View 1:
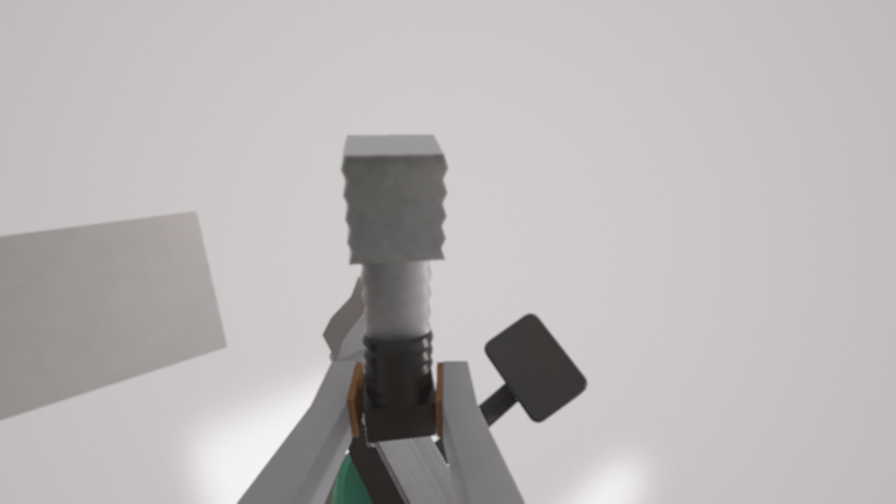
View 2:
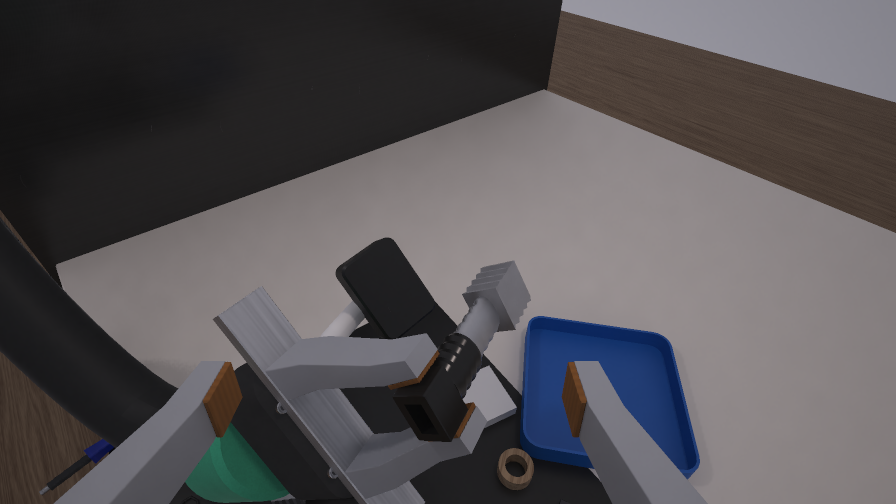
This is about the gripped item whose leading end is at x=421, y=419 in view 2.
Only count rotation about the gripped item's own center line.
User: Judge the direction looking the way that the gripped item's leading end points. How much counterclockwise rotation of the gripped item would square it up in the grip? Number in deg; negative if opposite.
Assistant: -9

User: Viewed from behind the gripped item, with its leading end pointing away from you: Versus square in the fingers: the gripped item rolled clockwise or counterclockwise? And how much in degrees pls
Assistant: 9° counterclockwise

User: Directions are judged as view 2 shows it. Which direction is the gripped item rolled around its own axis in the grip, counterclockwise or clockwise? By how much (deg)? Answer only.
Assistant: 9° clockwise

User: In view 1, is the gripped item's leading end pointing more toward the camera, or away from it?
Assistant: Away
